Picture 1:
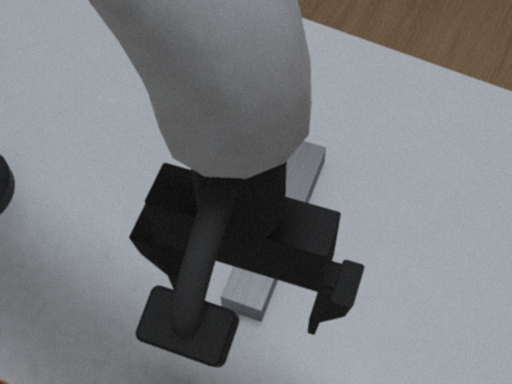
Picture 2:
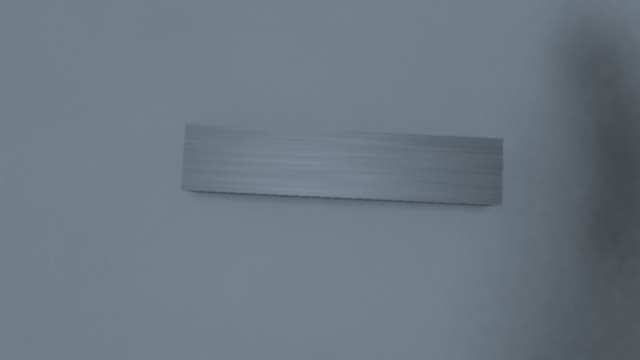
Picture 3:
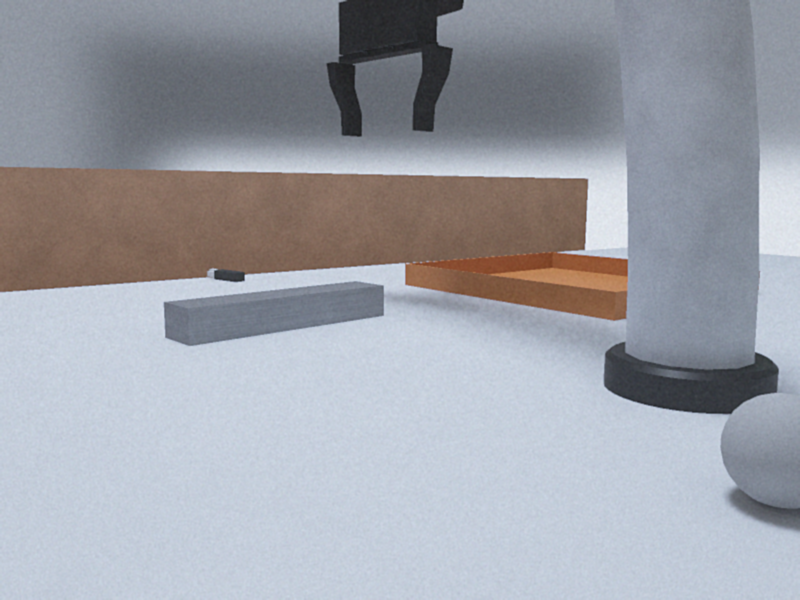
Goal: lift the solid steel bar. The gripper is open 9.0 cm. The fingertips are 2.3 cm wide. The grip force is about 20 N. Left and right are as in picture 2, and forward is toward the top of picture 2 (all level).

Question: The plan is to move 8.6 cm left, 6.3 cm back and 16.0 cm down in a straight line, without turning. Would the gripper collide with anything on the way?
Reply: Yes
